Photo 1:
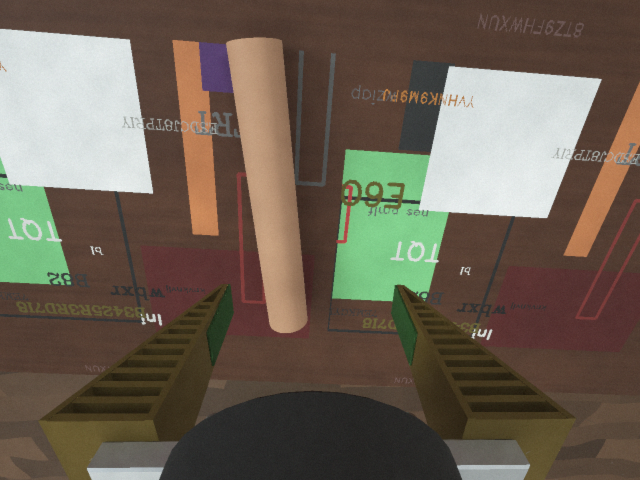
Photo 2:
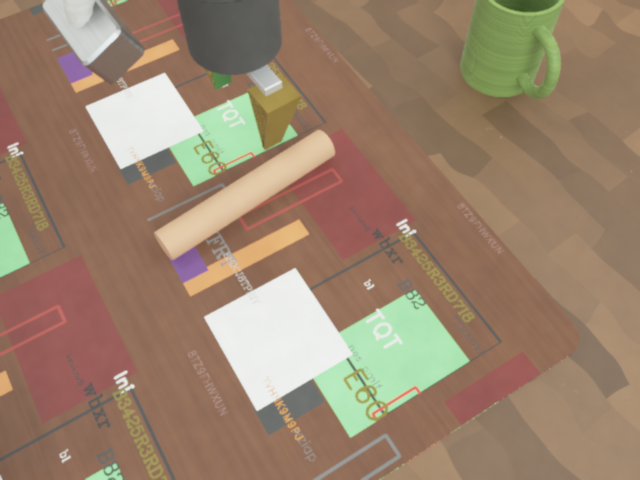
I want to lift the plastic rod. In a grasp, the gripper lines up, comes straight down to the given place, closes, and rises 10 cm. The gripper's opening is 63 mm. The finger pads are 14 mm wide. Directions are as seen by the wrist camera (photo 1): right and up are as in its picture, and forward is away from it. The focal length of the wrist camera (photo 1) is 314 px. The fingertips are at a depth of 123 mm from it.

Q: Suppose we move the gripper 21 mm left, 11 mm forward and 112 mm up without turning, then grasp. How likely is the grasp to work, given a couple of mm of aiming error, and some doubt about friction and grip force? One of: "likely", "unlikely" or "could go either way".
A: likely

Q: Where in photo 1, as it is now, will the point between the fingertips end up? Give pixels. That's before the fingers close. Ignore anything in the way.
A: (264, 32)

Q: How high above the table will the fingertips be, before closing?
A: 12 mm

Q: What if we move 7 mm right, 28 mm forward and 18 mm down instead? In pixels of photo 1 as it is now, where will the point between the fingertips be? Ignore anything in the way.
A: (328, 325)

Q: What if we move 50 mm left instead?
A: (186, 299)

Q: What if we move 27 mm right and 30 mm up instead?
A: (380, 223)

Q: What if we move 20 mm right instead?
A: (363, 299)

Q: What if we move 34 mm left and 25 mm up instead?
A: (227, 236)

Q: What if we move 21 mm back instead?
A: (311, 311)

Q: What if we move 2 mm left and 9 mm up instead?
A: (308, 277)
